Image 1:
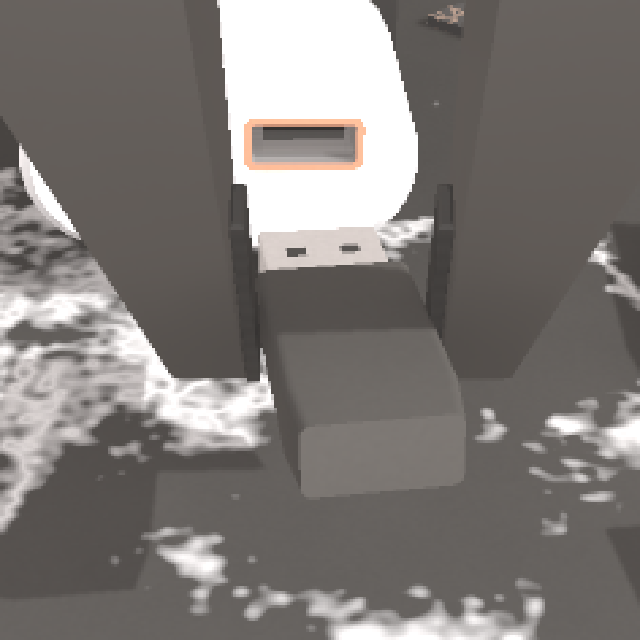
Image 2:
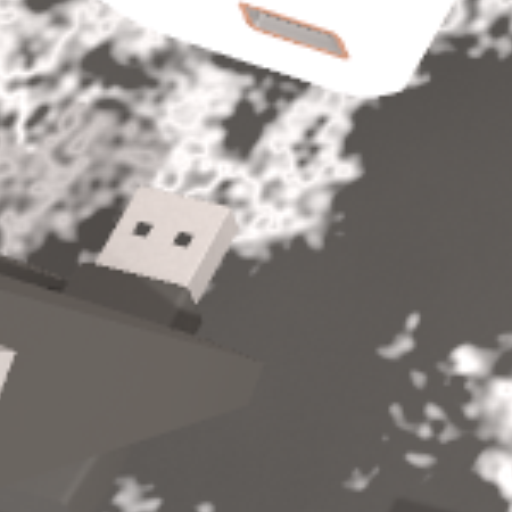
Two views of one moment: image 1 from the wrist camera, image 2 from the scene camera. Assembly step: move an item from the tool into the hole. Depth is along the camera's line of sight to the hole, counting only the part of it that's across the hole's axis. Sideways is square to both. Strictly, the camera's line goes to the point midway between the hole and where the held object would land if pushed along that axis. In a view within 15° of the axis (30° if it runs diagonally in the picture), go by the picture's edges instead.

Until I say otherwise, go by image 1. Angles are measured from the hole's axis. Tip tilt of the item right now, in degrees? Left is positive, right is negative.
+5°
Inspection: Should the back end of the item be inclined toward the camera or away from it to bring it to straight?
The back end should be inclined 5° away from the camera.
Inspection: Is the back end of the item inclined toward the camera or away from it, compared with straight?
The back end is inclined 5° toward the camera.
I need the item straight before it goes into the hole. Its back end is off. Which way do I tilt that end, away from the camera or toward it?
Away from the camera.
